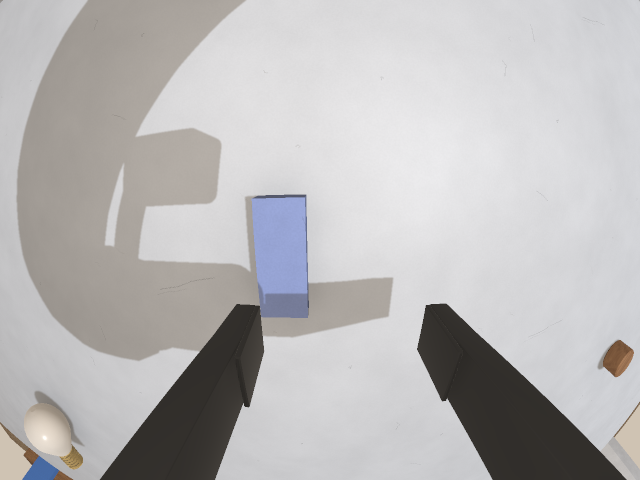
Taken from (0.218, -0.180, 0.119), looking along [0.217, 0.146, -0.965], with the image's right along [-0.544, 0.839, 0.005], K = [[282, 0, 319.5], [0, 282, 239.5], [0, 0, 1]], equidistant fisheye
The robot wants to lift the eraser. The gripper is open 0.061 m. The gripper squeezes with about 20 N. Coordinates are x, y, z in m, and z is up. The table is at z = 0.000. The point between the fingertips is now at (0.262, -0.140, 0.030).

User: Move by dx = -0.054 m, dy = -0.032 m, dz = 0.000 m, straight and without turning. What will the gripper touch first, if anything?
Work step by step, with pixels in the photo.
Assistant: Path of the gripper's tip: (343, 331) to (356, 153)
Height above the table: 0.030 m to 0.030 m
Nothing is in the way.
Answer: Nothing

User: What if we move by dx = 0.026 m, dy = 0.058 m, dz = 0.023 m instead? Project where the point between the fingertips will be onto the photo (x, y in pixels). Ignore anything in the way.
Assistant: (419, 451)

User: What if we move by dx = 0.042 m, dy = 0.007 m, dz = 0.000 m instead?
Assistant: (301, 400)

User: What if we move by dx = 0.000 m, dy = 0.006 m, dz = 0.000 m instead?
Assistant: (356, 337)

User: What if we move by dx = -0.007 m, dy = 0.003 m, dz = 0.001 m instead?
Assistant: (362, 322)

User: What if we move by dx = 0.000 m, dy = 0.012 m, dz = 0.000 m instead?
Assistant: (368, 343)
